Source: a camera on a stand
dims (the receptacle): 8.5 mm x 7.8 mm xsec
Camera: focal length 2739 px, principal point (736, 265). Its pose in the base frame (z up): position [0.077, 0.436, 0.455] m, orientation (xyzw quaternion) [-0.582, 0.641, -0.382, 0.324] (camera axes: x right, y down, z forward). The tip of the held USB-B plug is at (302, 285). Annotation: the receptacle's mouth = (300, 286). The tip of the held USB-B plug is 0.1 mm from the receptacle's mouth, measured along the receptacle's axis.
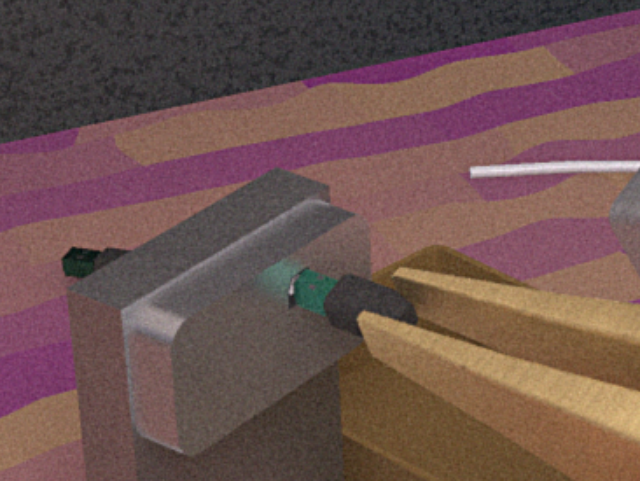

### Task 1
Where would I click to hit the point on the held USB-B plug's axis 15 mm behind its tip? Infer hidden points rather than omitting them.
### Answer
(349, 302)
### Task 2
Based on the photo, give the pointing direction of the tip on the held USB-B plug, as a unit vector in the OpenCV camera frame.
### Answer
[-0.84, -0.29, 0.45]
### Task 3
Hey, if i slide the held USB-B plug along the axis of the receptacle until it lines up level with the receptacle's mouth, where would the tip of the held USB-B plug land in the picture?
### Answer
(302, 285)
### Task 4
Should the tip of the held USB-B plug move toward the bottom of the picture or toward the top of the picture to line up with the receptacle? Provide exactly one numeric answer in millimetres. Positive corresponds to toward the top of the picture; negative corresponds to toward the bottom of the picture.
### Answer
-0.6
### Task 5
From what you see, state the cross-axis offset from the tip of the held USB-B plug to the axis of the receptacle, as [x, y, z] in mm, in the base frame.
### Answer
[-0.5, 0.4, -0.2]
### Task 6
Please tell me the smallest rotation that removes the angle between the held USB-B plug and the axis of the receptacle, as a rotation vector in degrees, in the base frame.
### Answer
[0, 0, 0]
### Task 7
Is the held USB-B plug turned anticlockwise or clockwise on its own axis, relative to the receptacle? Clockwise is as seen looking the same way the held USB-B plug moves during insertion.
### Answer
anticlockwise
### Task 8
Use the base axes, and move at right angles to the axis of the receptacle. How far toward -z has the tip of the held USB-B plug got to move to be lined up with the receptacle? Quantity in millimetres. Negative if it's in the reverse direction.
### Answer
0.2
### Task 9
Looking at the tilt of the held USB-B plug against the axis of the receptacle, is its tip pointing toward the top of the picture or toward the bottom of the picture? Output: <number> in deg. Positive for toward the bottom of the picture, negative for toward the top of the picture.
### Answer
0
